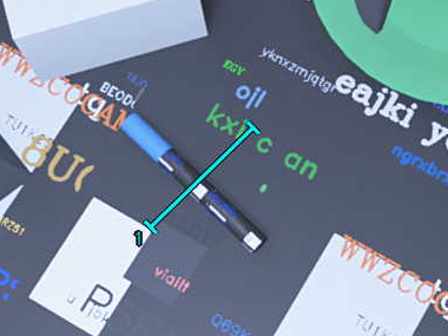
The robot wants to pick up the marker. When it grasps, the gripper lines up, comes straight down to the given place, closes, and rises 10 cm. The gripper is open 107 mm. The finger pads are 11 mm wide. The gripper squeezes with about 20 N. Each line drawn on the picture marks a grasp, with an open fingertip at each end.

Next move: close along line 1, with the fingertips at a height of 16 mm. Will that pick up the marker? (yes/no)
no
